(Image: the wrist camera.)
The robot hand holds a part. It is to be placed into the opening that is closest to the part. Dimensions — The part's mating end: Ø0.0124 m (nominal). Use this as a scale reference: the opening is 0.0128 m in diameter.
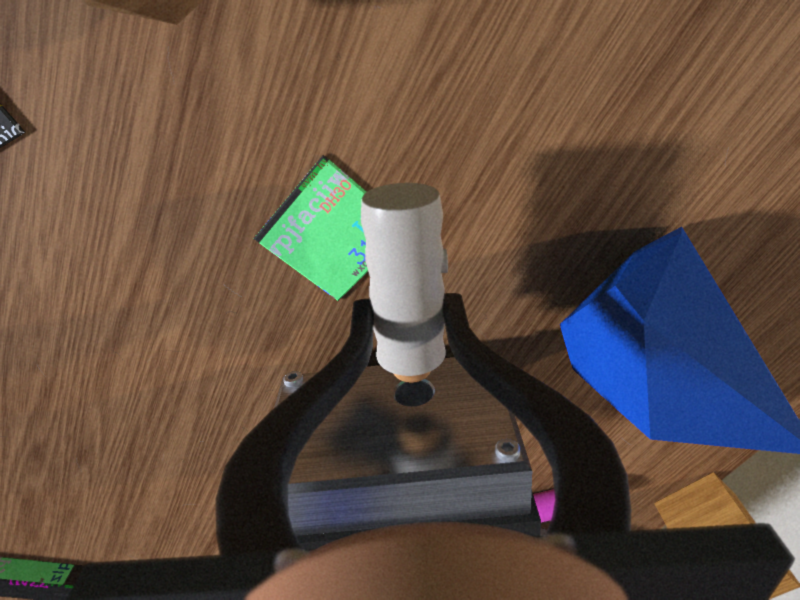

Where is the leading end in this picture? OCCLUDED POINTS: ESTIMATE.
(412, 369)

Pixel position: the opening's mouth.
(413, 391)

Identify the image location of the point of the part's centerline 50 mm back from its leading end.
(402, 221)

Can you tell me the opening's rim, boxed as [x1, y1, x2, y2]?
[394, 378, 432, 405]

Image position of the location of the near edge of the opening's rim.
(415, 405)

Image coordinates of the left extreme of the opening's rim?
(394, 394)

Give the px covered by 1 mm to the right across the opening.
3.0

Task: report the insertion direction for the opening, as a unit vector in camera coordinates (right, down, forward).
[0.12, 0.85, 0.52]

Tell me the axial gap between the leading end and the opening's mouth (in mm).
12.1 mm

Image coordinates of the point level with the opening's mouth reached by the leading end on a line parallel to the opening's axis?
(415, 398)

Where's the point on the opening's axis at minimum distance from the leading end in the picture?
(410, 363)

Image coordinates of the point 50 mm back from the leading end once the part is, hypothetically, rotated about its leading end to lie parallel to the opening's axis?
(392, 221)

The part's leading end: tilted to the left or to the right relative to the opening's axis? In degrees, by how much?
Left, 3°

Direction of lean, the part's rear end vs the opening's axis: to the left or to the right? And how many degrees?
Right, 3°

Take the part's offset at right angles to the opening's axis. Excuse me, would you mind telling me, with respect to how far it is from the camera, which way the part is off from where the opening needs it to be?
Too near the camera

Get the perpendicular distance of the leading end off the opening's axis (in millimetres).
3.3 mm
